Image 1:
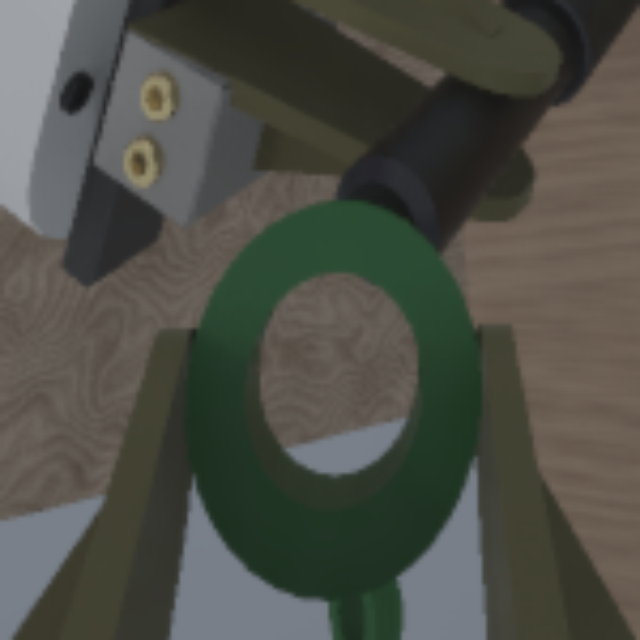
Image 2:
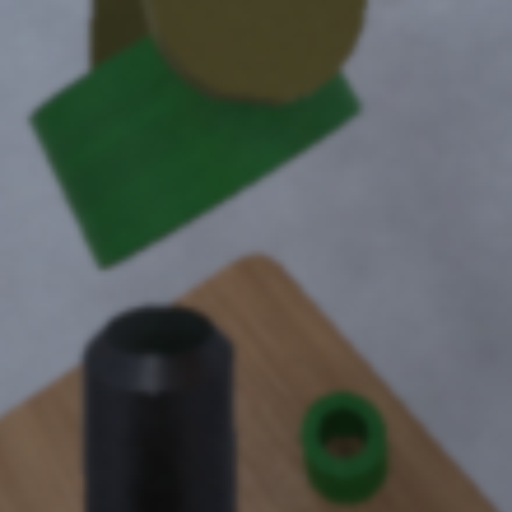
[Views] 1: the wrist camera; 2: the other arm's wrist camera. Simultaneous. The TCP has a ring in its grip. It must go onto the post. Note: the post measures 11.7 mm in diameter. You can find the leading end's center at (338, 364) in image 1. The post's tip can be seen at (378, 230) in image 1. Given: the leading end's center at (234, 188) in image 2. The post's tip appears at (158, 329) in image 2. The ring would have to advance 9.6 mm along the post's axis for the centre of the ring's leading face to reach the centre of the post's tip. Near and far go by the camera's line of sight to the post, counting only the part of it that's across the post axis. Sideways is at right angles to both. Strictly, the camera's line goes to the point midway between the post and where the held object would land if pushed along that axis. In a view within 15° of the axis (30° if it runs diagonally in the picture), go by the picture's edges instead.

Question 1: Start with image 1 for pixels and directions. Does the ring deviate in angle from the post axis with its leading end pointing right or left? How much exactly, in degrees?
left, 2°
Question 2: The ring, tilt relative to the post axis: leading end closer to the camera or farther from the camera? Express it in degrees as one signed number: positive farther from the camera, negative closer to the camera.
33
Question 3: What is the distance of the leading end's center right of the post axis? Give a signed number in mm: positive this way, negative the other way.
4.6
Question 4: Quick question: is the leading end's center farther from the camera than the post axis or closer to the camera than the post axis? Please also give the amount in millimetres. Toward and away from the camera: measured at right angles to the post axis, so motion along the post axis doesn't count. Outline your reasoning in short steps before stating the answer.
Image 1: leading end at (338, 364), post at (378, 230)
Image 2: leading end at (234, 188), post at (158, 329)
Let g be the gap along the axis, d the offset away from image 1's camera, and s the offset to the right in image 1
s ≈ 4.6 mm
In image 1 it looks 9.0 mm out along the axis: 0.57 g + 0.82 d - 0.02 s = 9.0
In image 2 it looks 9.6 mm out along the axis: 0.91 g - 0.2 d + 0.37 s = 9.6
Solving: g = 9.6 mm, d = 4.4 mm
Answer: farther, 4.4 mm
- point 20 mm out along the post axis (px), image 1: (276, 347)
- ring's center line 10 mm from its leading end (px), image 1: (335, 381)
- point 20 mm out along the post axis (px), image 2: (157, 63)
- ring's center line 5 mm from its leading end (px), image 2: (204, 129)
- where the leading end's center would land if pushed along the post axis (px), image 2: (236, 314)
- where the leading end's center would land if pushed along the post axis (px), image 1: (383, 306)
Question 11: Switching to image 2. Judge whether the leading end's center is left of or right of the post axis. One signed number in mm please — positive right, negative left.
6.0
